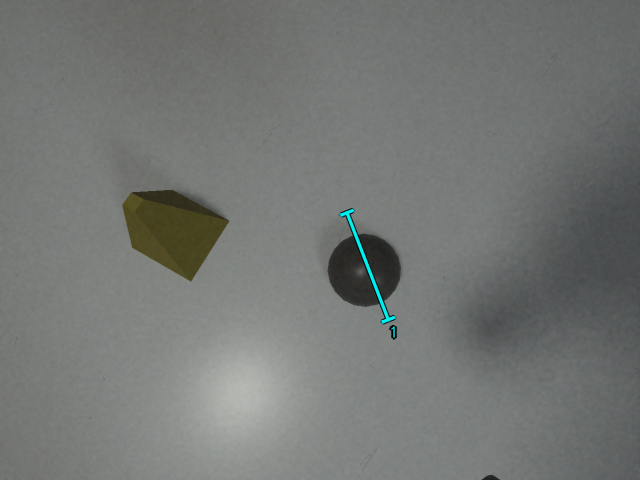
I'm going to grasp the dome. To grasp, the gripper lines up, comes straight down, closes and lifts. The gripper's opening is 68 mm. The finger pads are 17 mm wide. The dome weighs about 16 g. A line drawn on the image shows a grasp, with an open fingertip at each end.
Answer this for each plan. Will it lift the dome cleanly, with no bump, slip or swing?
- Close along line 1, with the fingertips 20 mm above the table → No
